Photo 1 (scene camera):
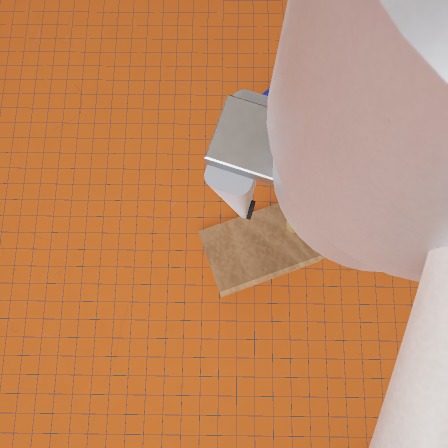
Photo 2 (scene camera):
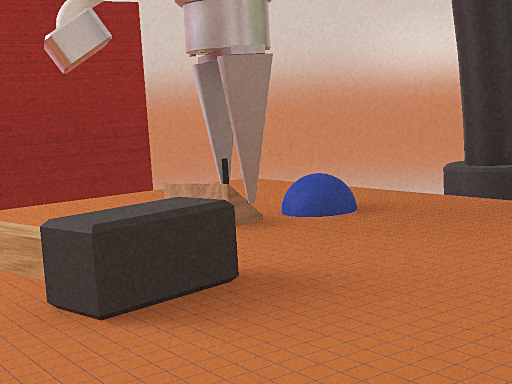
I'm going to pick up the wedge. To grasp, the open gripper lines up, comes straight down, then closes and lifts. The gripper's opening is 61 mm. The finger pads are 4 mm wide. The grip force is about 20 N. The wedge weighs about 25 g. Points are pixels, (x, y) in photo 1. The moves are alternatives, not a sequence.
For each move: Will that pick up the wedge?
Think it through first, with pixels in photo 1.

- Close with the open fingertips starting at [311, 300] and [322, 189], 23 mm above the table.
Way in: clear.
The fingers overlap it by 8 mm from their tips.
They meet a corner or a slope.
That's too steep for friction to hold.
Answer: No

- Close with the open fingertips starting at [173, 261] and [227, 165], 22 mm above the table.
Way in: clear.
Between the pads: nothing. They close 19 mm short of it.
Answer: No
